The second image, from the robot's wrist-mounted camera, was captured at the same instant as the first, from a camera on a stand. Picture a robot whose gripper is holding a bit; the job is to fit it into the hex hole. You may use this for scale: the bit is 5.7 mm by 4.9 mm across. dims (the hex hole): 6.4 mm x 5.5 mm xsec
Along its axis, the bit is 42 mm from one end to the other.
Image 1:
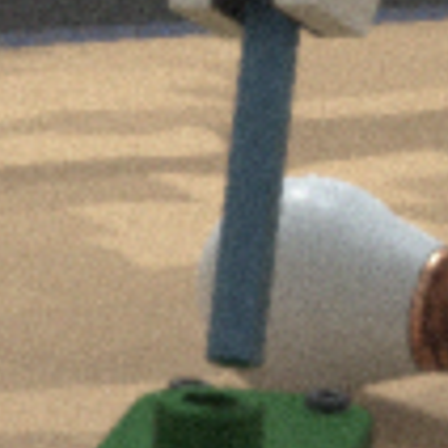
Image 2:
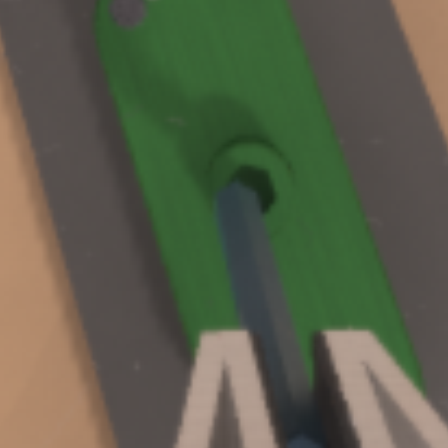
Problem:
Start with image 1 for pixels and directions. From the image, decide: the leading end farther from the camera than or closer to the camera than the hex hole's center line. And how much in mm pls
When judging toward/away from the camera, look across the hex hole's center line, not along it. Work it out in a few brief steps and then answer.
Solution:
Leading end at [233, 365], hex hole at [209, 399]
Gap along the axis ≈ 3.6 mm
Pushed straight in, it lands at [231, 401]
Its miss has a component of 0.2 px closer to the camera
Scale that way ≈ 2.58 px/mm
Offset = 0.2 / 2.58 = 0.1 mm
So: closer, 0.1 mm

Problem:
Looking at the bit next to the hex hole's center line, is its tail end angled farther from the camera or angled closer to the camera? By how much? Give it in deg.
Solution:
farther, 23°

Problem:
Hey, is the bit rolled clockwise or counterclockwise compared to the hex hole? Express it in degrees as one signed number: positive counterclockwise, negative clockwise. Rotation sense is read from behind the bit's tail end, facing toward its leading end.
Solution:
-19

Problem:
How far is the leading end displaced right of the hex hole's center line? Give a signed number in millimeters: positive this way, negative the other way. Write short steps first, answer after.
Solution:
Leading end at [233, 365], hex hole at [209, 399]
Gap along the axis ≈ 3.6 mm
Pushed straight in, it lands at [231, 401]
Its miss has a component of 22.0 px right
Scale that way ≈ 10.31 px/mm
Offset = 22.0 / 10.31 = 2.1 mm
So: 2.1

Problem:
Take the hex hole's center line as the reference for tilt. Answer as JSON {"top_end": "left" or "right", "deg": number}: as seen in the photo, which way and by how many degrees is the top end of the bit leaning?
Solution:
{"top_end": "right", "deg": 4}

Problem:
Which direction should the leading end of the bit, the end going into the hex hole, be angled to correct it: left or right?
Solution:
right
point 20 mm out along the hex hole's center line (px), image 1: [219, 198]
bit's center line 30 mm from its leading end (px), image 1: [267, 65]
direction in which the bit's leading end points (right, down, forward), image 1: [-0.12, 0.98, -0.17]
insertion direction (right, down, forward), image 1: [-0.04, 0.97, 0.23]
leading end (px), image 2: [235, 203]
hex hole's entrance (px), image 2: [251, 191]
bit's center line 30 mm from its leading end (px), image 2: [278, 374]
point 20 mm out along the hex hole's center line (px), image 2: [252, 214]
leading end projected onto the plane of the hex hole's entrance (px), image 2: [235, 199]

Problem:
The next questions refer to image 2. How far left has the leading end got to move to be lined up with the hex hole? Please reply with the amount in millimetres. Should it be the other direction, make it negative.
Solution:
-1.9

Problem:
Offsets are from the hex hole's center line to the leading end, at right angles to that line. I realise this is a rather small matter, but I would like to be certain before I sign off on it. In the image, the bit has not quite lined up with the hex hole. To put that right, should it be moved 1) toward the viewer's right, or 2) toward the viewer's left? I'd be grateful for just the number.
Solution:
1
